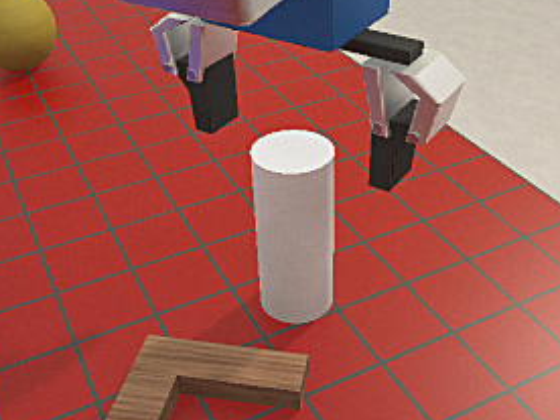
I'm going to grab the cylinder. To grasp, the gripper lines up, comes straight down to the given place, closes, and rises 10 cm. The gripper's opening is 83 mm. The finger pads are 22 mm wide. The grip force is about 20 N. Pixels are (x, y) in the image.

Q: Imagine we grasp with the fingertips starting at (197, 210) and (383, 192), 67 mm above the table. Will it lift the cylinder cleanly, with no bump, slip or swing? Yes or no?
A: Yes
